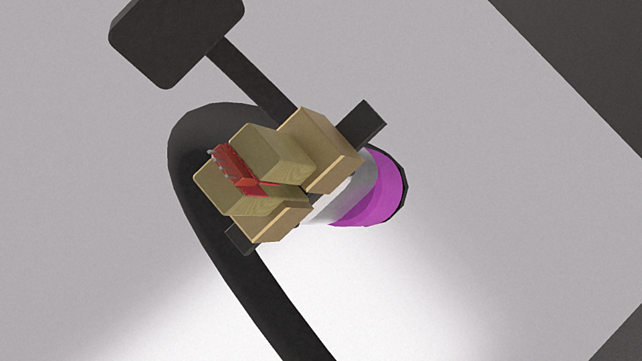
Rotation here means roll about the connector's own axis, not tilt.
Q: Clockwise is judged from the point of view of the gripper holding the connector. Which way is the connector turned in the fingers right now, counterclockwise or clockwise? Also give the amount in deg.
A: counterclockwise, 5°
